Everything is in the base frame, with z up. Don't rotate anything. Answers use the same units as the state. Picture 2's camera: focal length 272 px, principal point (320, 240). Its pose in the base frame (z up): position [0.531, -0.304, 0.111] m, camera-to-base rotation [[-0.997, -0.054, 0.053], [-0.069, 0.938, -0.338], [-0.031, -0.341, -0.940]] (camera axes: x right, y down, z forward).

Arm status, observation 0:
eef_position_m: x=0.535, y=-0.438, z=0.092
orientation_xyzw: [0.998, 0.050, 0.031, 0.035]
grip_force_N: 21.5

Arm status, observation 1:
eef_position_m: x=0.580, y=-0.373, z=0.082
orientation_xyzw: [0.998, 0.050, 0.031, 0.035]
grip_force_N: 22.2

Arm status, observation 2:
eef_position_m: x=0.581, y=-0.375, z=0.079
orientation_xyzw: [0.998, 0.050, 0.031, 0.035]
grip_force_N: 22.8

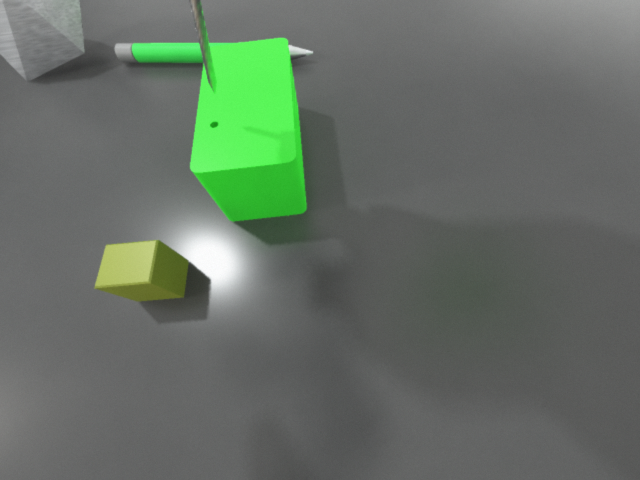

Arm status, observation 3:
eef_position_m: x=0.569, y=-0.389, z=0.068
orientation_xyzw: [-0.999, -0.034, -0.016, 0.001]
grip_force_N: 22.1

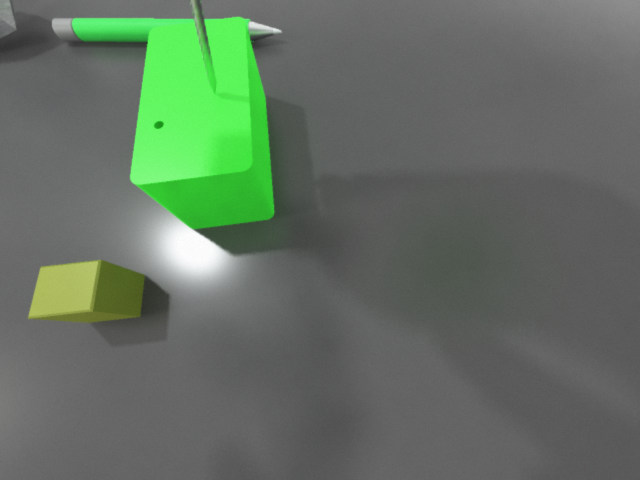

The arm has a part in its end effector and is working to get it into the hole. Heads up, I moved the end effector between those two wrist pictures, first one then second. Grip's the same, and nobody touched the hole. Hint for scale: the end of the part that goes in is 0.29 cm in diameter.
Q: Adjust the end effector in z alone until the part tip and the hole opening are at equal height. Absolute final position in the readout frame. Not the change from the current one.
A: x=0.569, y=-0.389, z=0.068

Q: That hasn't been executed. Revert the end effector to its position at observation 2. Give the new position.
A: x=0.581, y=-0.375, z=0.079

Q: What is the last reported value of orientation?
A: [-0.999, -0.034, -0.016, 0.001]
